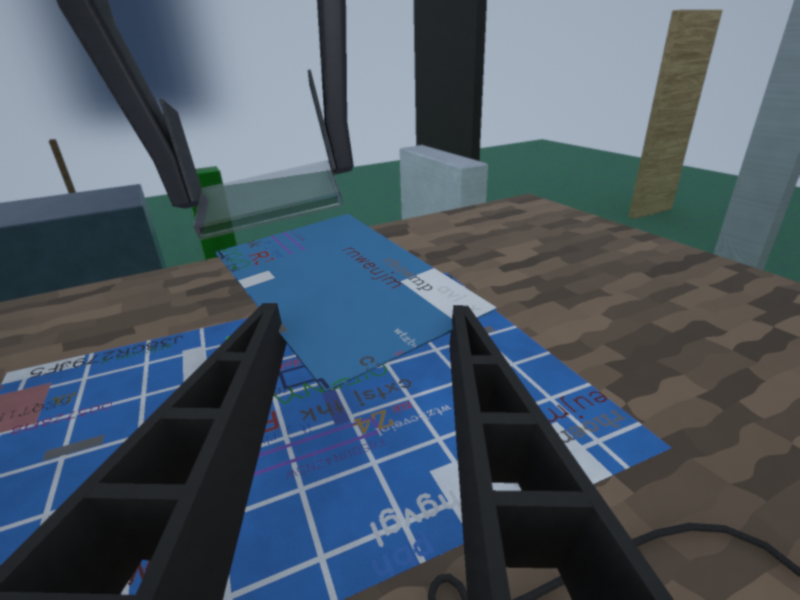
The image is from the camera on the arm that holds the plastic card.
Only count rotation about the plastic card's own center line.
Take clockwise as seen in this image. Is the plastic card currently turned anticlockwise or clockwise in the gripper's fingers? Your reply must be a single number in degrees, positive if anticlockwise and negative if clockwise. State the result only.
2
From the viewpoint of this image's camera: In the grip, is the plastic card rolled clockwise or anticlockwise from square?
anticlockwise
